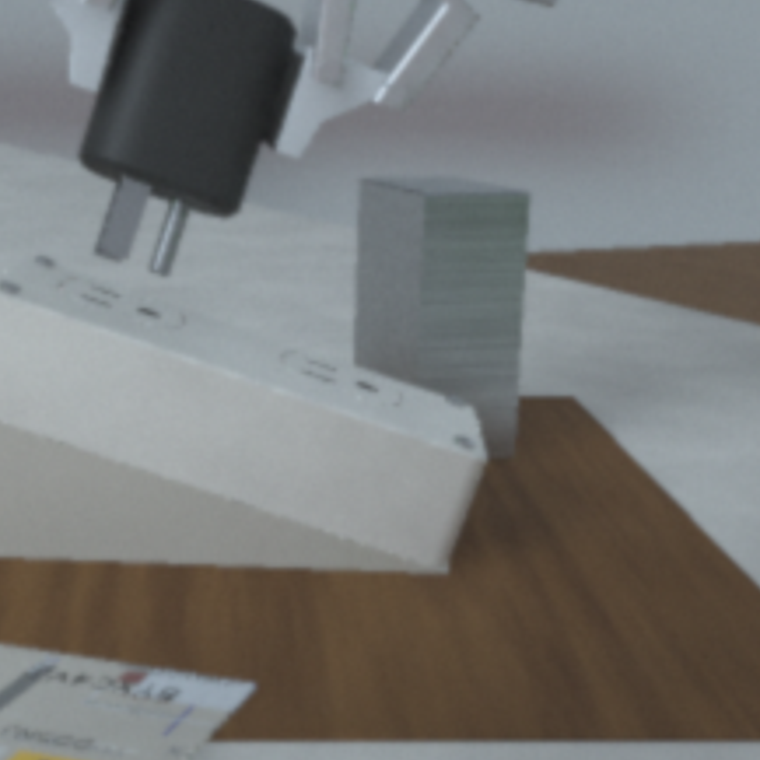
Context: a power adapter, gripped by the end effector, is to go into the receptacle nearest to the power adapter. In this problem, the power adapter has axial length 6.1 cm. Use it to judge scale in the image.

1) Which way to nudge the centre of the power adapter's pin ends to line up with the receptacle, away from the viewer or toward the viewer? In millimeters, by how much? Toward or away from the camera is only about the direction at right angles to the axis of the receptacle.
Hard to tell from this view: somewhere between 5.0 mm toward and 11.0 mm away. A closer look or another angle would help.
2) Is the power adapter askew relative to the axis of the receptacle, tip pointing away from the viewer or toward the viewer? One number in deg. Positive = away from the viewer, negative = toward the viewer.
-14.8
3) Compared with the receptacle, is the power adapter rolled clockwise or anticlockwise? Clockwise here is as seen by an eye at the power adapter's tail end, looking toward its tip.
anticlockwise
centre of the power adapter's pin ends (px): (132, 265)
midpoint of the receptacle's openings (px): (123, 303)
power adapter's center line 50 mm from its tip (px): (204, 45)
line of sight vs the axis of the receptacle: 78.5 degrees
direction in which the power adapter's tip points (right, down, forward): [-0.31, 0.95, 0.01]
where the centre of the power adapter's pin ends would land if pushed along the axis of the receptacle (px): (120, 304)
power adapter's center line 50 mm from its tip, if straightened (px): (202, 38)
